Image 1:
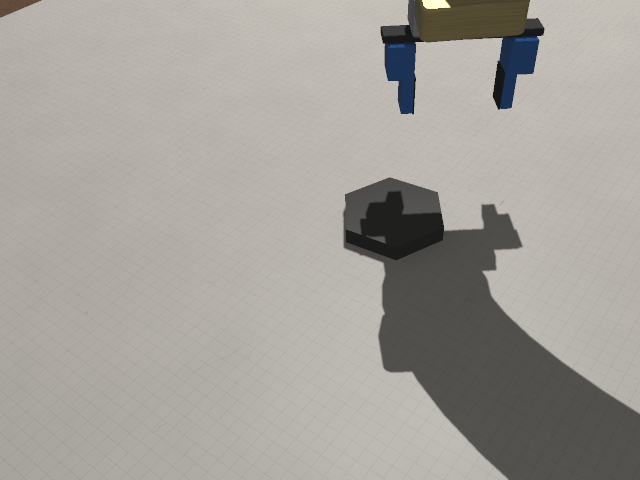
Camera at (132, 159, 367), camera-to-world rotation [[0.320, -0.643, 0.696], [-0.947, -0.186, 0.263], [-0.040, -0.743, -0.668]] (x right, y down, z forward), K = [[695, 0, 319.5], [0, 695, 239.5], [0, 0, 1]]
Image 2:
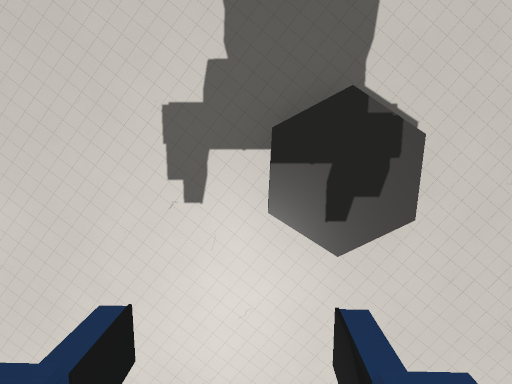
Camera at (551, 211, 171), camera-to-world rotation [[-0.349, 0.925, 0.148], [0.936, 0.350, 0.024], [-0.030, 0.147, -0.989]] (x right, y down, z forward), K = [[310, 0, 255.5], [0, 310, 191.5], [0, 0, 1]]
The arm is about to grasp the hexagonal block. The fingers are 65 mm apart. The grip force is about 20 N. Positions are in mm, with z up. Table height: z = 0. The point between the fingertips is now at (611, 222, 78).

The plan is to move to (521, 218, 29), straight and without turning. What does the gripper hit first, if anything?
Nothing
